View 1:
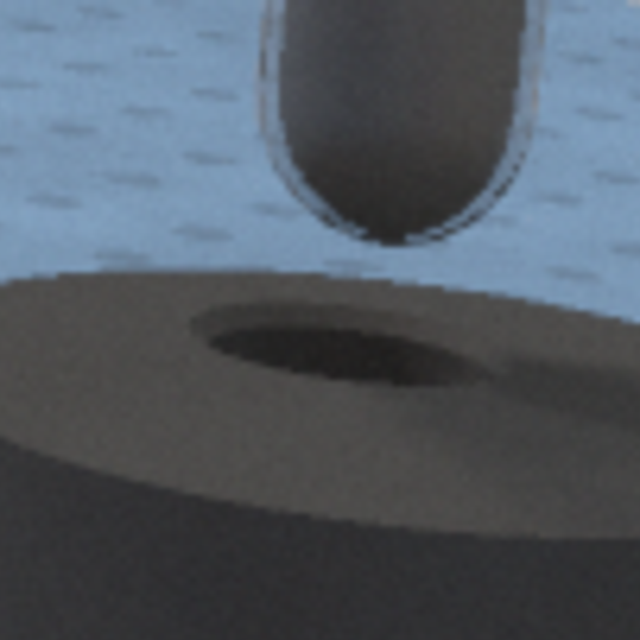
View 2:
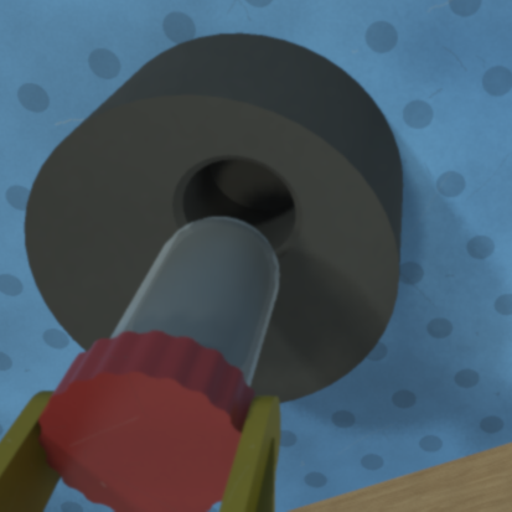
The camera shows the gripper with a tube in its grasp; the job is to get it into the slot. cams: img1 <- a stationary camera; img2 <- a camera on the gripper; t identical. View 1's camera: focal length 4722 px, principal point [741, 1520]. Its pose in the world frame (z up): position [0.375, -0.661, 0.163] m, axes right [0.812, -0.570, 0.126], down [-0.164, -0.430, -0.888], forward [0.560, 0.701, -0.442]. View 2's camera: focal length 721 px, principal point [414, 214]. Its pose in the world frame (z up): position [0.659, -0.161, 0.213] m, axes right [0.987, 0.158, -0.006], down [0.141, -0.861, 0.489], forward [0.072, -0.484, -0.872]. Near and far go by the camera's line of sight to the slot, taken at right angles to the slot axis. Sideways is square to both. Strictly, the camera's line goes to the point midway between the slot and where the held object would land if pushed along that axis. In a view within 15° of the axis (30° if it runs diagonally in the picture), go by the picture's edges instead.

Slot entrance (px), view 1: [352, 342]
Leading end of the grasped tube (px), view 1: [384, 240]
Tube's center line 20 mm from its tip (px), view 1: [403, 32]
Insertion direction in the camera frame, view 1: [-0.13, 0.89, 0.44]
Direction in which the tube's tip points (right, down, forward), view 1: [-0.13, 0.89, 0.44]
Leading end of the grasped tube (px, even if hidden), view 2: [231, 245]
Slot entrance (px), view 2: [237, 214]
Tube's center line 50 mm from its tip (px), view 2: [169, 390]
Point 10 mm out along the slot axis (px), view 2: [228, 234]
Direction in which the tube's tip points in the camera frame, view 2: [0.01, -0.49, 0.87]
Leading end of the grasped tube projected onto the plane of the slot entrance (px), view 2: [241, 223]
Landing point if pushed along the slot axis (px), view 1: [374, 349]

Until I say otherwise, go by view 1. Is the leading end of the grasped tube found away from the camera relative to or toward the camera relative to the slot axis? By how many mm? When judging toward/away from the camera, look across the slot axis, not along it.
Toward, 1.7 mm

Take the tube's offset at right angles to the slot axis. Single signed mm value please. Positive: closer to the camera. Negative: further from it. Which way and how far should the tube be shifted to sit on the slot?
-1.7
